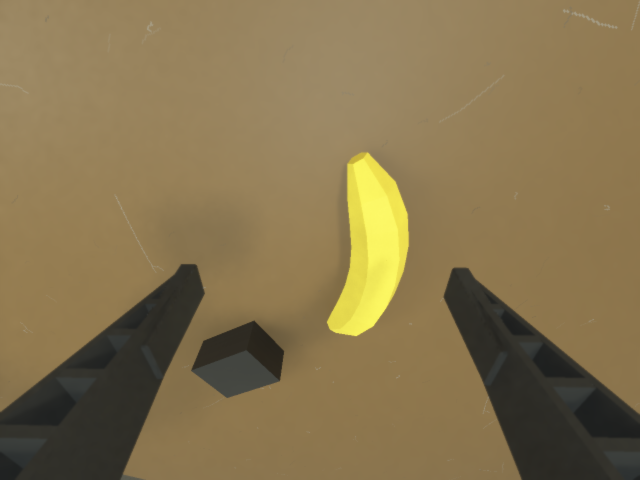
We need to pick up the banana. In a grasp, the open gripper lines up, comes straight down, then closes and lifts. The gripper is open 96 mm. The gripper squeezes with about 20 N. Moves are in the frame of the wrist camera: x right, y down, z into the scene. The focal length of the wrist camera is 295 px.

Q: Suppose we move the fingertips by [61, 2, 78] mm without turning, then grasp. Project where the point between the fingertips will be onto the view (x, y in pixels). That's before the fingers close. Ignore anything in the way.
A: [414, 268]

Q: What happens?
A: It's held firmly, and lifts cleanly.

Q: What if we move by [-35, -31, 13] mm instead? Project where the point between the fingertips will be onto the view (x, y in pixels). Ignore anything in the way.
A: [243, 205]

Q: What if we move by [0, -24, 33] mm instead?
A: [322, 224]

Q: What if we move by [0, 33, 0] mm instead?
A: [323, 366]

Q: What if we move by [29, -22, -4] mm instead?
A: [399, 223]
